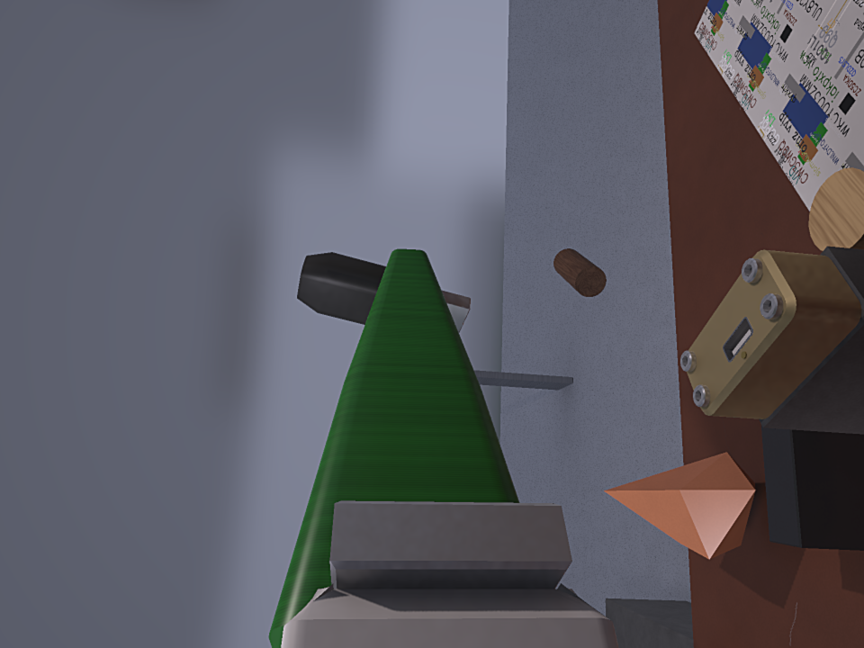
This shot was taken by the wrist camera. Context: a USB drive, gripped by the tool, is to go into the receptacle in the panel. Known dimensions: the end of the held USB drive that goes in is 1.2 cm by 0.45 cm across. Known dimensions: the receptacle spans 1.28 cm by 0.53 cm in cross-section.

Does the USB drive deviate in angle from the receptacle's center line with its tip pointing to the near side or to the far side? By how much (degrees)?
Far side, 2°
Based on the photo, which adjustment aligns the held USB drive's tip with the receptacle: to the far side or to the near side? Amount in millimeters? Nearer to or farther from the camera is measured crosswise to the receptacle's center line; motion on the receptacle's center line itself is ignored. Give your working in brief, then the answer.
Tip at [463, 318], receptacle at [737, 339]
Gap along the axis ≈ 77.3 mm
Pushed straight in, it lands at [738, 340]
Its miss has a component of 0.6 px to the near side
Scale that way ≈ 2.18 px/mm
Offset = 0.6 / 2.18 = 0.3 mm
=> Far side, 0.3 mm
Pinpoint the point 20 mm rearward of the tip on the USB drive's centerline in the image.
[390, 300]
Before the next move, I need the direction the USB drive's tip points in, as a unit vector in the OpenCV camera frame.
[0.96, 0.24, 0.14]
